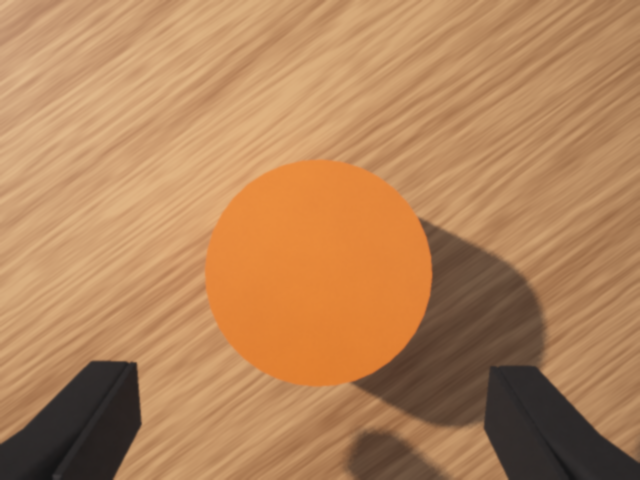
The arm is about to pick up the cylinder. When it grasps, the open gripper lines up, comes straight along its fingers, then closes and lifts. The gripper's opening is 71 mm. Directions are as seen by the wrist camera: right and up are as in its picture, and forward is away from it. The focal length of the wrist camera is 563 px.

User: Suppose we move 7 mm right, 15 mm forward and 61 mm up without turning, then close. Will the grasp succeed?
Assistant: No.

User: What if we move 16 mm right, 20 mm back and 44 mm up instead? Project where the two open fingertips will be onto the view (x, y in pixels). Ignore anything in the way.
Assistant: [198, 167] and [617, 173]

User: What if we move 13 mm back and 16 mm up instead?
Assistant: [117, 322] and [507, 327]
